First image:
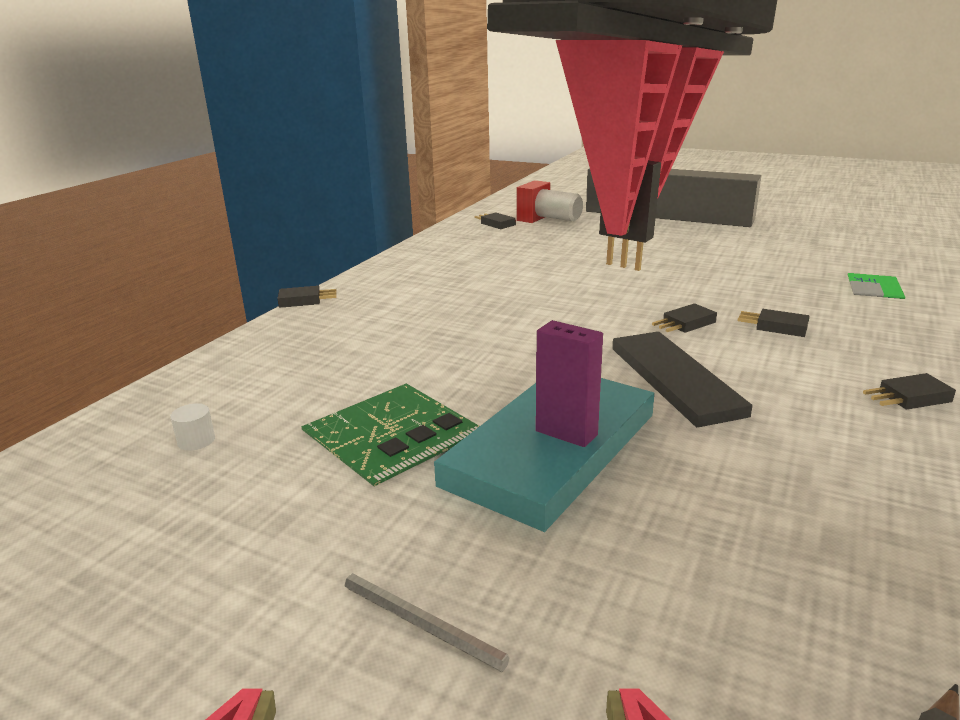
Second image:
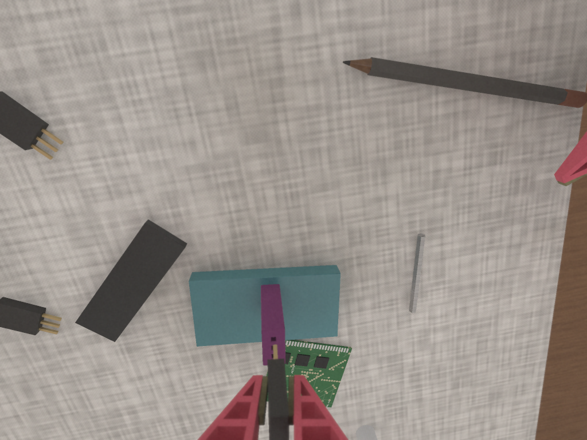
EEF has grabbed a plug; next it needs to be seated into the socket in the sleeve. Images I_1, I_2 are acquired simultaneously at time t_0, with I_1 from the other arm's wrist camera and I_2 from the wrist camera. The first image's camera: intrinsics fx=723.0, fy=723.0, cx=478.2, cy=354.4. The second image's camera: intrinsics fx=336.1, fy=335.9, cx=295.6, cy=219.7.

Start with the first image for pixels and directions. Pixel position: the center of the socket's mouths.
(569, 331)

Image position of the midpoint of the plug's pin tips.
(623, 267)

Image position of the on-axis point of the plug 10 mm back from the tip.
(625, 237)

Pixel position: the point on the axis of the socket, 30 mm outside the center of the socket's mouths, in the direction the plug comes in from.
(572, 251)

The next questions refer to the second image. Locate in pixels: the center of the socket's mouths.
(273, 348)

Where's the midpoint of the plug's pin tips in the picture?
(275, 356)

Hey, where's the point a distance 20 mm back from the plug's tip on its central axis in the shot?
(277, 397)

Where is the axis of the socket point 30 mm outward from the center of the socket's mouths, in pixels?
(277, 398)

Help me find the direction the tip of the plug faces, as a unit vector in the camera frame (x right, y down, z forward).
[-0.09, -0.32, 0.94]

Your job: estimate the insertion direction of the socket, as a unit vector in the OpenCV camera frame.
[-0.11, -0.33, 0.94]

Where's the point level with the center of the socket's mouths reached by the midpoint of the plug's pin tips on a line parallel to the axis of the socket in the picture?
(272, 315)

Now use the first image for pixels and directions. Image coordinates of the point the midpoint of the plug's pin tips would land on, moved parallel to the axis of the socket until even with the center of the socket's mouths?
(618, 342)

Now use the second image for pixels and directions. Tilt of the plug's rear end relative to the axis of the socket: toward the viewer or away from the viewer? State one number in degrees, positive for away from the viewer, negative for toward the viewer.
-1

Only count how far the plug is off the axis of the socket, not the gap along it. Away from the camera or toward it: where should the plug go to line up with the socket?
Away from it

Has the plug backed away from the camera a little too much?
No

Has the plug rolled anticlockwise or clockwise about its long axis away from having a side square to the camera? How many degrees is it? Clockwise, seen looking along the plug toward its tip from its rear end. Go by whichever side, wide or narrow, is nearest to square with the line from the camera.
Clockwise, 1°

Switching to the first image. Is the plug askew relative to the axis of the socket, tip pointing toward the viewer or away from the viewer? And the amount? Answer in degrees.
0°
